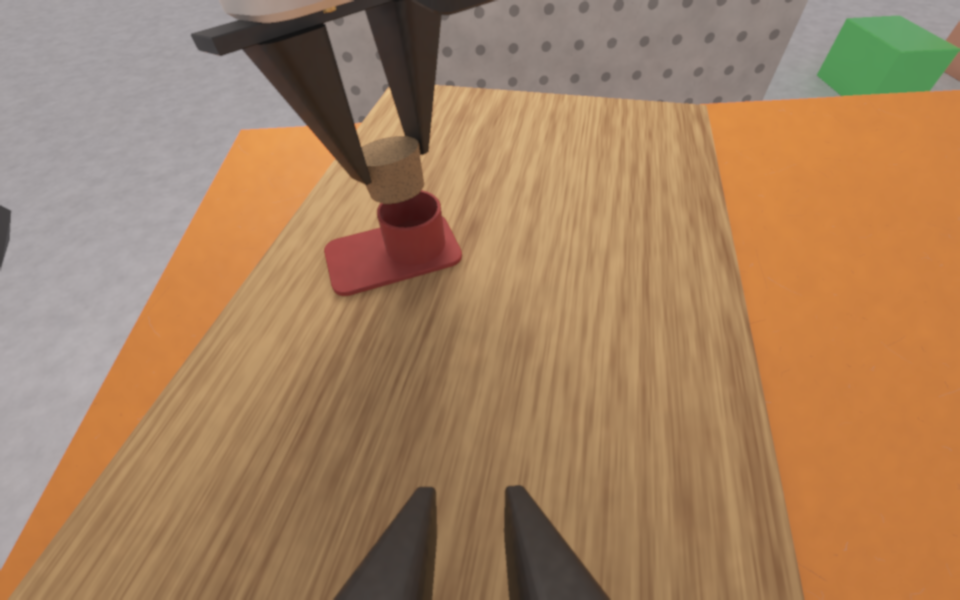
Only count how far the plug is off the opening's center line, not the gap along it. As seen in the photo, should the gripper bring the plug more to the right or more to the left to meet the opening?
It should bring it more to the right.
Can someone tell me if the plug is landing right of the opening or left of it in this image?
It's landing left of it.
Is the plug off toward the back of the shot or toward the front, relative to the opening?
Toward the back
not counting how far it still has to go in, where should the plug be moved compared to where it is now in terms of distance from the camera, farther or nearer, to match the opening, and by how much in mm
nearer, 3.3 mm
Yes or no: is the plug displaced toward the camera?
No
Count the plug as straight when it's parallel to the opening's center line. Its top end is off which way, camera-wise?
Away from the camera.
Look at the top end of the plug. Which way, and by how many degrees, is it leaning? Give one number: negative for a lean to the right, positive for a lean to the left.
+4.7°
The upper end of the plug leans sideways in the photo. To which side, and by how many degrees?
Left, 4.7°
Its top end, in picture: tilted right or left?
left
